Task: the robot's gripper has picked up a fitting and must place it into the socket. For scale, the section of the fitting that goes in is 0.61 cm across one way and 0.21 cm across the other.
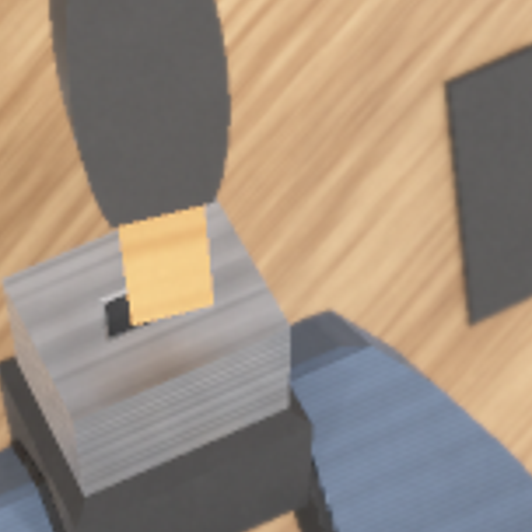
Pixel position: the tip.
(169, 304)
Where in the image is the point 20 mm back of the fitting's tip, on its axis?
(147, 126)
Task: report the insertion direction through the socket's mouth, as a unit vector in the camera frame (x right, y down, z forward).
[0.10, 0.53, 0.84]
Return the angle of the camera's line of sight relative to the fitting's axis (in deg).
36.1
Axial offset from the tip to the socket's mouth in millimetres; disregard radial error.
4.5 mm
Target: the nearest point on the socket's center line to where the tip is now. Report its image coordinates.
(142, 273)
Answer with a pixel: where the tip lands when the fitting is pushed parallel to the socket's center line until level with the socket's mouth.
(171, 333)
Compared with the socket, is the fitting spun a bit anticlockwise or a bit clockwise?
clockwise
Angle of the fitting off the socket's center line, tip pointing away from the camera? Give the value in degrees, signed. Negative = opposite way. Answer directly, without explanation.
-7.7
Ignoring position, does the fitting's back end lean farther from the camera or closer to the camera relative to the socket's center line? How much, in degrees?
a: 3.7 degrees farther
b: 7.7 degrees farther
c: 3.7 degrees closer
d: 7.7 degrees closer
b
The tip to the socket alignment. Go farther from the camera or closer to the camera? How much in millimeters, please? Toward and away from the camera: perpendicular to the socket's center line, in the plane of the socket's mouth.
2.7 mm farther
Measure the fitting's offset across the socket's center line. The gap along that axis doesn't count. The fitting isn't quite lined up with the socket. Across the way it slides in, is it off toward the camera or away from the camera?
toward
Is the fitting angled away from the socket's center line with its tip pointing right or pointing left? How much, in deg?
2.0 degrees right
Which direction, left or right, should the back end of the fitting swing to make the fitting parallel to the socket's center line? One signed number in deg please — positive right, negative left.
+2.0
